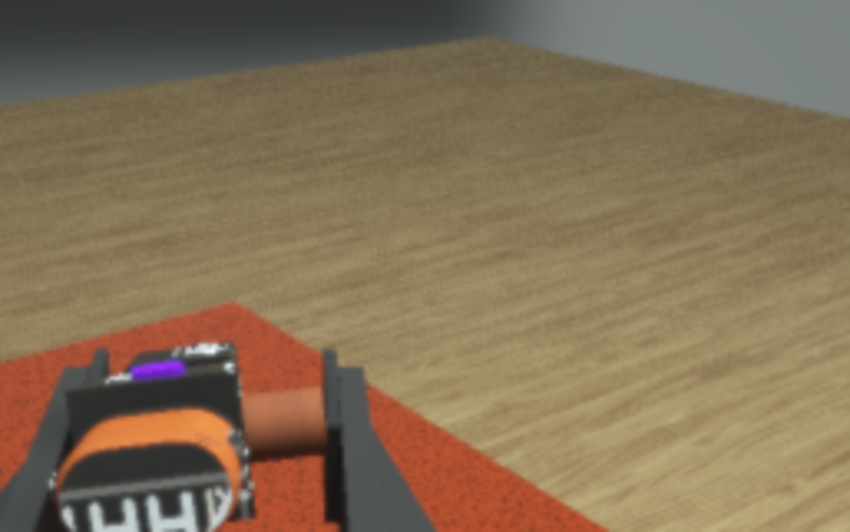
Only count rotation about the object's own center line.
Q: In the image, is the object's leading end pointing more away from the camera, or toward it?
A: Away
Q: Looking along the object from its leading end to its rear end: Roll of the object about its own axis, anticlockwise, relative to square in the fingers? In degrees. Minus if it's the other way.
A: -6.9
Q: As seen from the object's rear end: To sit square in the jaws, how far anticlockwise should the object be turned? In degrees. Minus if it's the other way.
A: -6.9
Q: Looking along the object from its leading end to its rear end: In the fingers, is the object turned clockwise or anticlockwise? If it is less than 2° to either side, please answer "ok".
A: Clockwise
